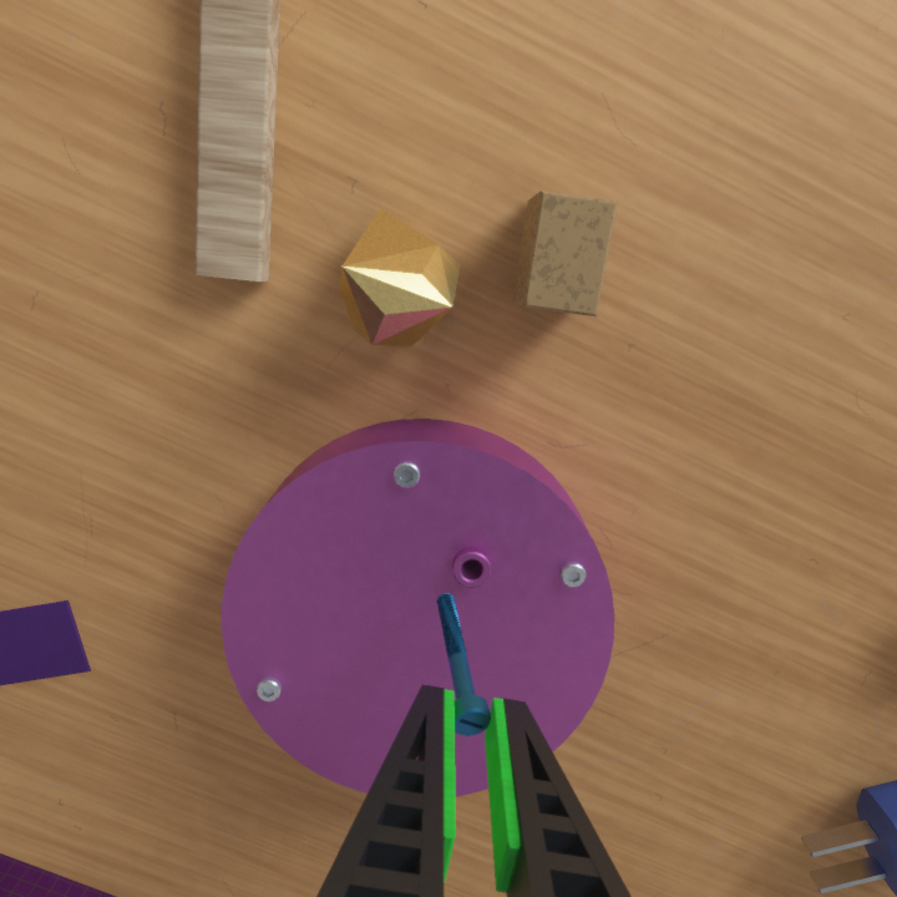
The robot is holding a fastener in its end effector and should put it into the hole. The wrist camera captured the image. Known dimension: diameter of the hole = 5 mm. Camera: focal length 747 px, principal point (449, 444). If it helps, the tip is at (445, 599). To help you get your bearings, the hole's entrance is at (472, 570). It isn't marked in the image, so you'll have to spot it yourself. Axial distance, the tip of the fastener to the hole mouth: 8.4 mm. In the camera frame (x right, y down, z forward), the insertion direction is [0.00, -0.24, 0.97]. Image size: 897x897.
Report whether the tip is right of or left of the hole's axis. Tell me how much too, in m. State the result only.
Left, 0.0062 m
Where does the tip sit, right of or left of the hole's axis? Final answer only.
Left
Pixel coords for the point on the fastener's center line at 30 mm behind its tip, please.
(469, 711)
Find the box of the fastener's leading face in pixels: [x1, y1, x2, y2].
[436, 592, 454, 606]
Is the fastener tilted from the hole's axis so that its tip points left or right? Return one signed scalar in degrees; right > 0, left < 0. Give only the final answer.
-8
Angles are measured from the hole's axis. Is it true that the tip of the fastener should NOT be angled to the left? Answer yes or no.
yes
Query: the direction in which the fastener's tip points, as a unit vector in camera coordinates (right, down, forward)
[-0.15, -0.53, 0.84]
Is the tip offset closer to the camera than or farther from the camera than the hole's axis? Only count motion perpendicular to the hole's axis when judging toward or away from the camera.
Farther
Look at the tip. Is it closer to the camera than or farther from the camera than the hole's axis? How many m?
Farther, 0.0030 m
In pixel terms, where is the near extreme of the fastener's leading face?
(445, 592)
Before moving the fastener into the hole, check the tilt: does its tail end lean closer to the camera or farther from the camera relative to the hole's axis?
Farther
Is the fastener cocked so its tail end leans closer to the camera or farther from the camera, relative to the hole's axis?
Farther
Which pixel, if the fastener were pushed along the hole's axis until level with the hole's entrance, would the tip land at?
(445, 583)
